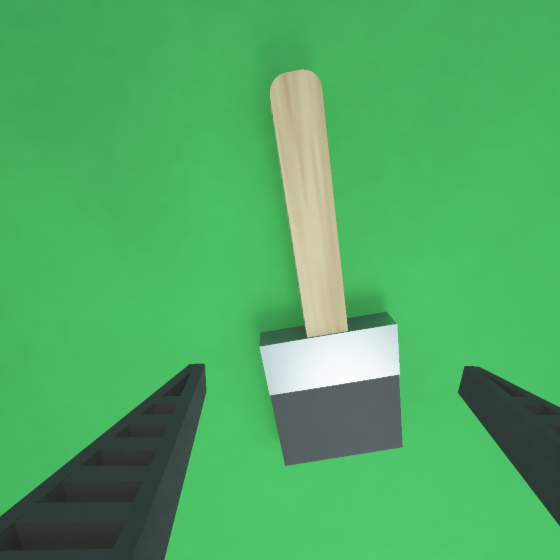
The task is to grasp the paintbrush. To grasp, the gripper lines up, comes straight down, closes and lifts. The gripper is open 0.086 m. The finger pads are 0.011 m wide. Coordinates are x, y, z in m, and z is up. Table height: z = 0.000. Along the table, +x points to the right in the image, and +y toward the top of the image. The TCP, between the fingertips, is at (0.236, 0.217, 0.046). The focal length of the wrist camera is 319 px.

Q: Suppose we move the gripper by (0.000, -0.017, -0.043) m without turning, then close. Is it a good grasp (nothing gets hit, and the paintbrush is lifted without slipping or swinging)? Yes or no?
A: Yes

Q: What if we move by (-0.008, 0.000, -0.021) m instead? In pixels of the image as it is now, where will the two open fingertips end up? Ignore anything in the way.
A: (194, 345) and (410, 347)
